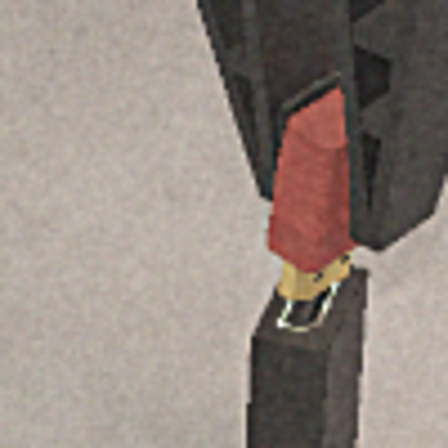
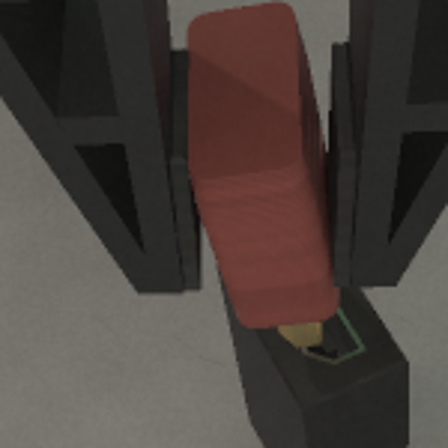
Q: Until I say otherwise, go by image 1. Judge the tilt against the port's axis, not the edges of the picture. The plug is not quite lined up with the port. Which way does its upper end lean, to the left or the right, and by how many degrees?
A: To the right, 5.0°
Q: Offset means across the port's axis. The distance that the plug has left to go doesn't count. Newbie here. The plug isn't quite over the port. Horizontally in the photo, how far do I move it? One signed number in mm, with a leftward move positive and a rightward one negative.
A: +1.0 mm
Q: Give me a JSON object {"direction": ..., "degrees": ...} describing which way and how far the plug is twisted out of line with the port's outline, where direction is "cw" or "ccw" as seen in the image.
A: {"direction": "cw", "degrees": 24.3}
